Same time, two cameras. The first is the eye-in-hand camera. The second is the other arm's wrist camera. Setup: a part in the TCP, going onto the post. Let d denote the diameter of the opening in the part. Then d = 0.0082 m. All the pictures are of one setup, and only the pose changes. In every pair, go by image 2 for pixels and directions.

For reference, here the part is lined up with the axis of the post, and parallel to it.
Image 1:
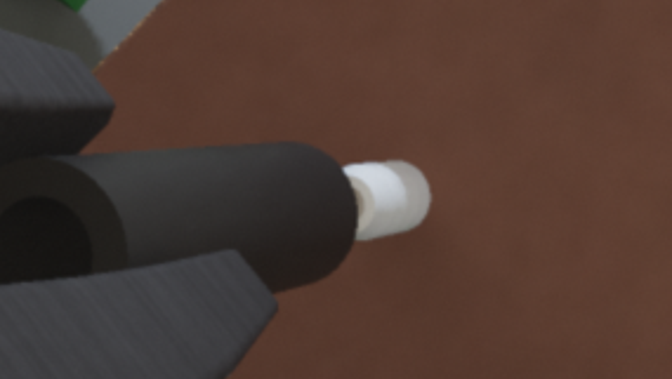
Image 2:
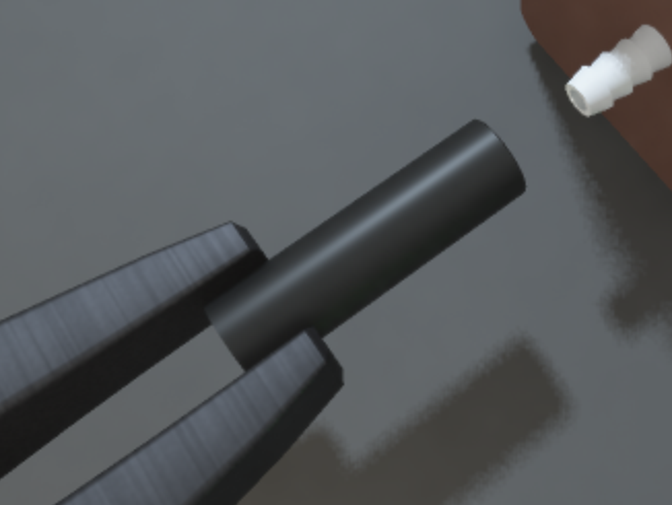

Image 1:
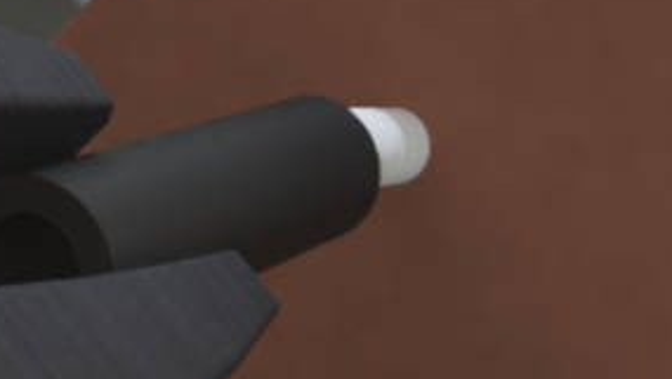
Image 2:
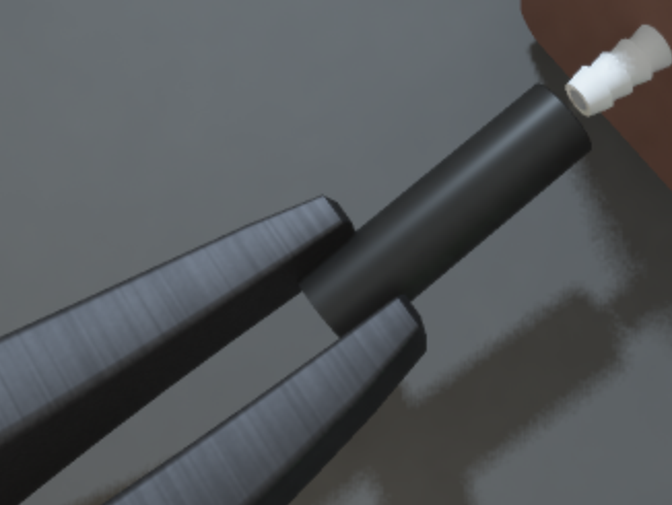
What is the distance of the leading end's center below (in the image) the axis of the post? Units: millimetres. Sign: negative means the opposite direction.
1

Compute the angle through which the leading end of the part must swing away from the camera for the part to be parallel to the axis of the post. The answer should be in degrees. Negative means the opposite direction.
6

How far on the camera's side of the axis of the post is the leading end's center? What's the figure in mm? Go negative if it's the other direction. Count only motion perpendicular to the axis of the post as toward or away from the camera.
-2
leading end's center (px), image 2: (564, 116)
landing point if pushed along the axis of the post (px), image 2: (578, 106)
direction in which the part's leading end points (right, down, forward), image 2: [0.77, -0.63, 0.14]
